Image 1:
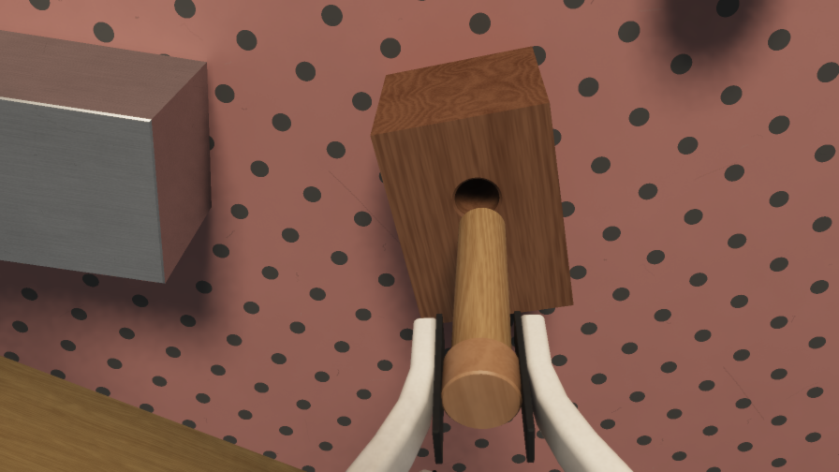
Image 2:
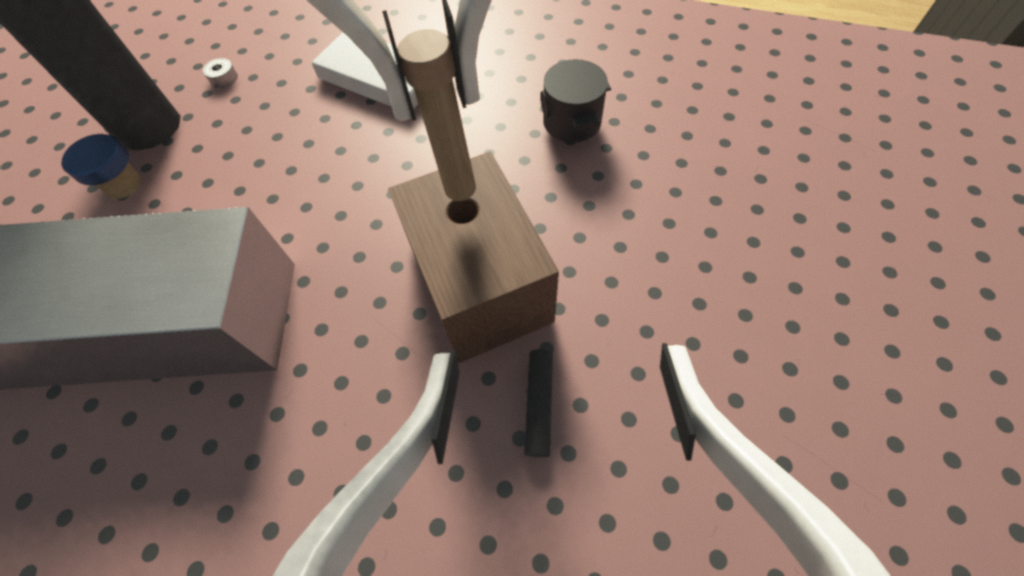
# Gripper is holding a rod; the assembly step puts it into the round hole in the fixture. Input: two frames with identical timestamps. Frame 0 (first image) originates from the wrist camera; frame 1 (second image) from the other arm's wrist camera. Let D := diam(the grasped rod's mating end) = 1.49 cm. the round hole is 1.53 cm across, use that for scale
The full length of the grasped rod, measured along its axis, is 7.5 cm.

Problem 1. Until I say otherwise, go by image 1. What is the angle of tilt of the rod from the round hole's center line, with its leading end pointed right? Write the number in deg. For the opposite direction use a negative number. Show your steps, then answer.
Leading end at (481, 228)
50 mm back along its center line: (481, 329)
If it were straight, that would be at (488, 332)
The difference has a component of 6.7 px left
At about 3.92 px/mm, that's 6.7 / 3.92 = 1.7 mm
Its back end leans asin(1.7 / 50) = 2° that way, so its leading end points right
Answer: 2
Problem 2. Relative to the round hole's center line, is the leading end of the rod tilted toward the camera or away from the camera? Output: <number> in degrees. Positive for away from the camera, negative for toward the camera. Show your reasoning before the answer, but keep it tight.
If it were straight, the rod would be seen about 32° from end-on
It's seen about 31° from end-on
Its back end leans 32 - 31 = 1° toward the camera, so its leading end points away from the camera
Answer: 1
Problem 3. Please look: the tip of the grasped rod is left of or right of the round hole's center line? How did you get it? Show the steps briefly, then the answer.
Leading end at (481, 228), round hole at (477, 199)
Gap along the axis ≈ 17.4 mm
Pushed straight in, it lands at (480, 200)
Its miss has a component of 3.1 px right
Scale that way ≈ 2.95 px/mm
Offset = 3.1 / 2.95 = 1.1 mm
Answer: Right
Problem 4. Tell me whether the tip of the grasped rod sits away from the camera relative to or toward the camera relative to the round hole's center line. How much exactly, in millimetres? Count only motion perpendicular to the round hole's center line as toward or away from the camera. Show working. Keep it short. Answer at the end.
Image 1: leading end at (481, 228), round hole at (477, 199)
Image 2: leading end at (460, 188), round hole at (462, 210)
Let g be the gap along the axis, d the offset away from image 1's camera, and s the offset to the right in image 1
s ≈ 1.1 mm
In image 1 it looks 9.1 mm out along the axis: 0.5 g + 0.87 d = 9.1
In image 2 it looks 10.2 mm out along the axis: 0.61 g - 0.79 d + 0.07 s = 10.2
Solving: g = 17.3 mm, d = 0.5 mm
Answer: Away, 0.5 mm
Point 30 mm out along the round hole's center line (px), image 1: (479, 249)
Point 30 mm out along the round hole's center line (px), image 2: (454, 169)
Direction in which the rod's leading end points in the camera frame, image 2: [0.08, 0.48, 0.88]
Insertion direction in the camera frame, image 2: [0.04, 0.47, 0.88]
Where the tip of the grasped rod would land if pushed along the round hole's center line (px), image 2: (464, 210)
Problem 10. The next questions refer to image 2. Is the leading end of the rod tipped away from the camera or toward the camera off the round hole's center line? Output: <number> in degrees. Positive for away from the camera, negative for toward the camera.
-1
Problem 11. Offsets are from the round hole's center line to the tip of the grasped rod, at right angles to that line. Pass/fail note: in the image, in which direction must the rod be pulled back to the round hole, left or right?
Left
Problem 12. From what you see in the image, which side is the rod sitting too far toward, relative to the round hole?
The right
